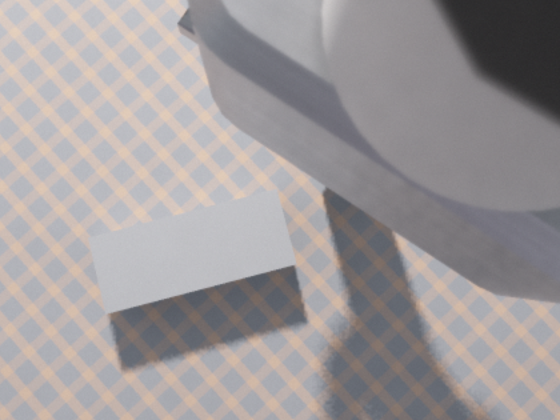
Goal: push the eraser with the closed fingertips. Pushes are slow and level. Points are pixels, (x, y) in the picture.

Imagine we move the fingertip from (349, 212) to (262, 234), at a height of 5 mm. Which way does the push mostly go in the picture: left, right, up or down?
left

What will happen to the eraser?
It slides along with almost no turn.
